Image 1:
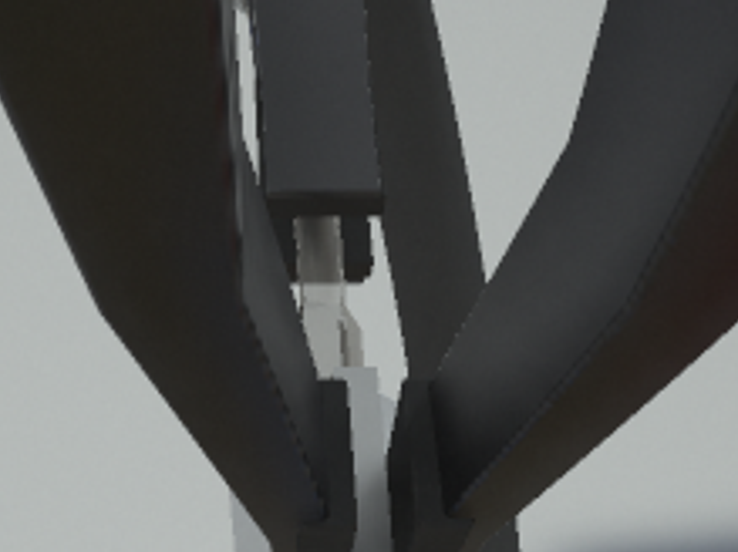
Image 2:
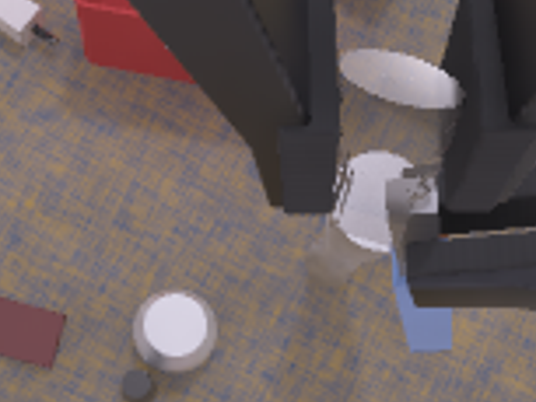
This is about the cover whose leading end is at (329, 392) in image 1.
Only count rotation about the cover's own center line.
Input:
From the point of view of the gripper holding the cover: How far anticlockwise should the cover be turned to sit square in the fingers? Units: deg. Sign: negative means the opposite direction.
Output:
20

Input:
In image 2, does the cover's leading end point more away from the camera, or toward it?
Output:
Away

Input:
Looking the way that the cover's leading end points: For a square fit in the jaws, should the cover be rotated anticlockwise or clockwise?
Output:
Anticlockwise

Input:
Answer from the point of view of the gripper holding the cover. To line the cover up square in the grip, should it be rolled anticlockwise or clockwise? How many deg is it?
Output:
20° anticlockwise
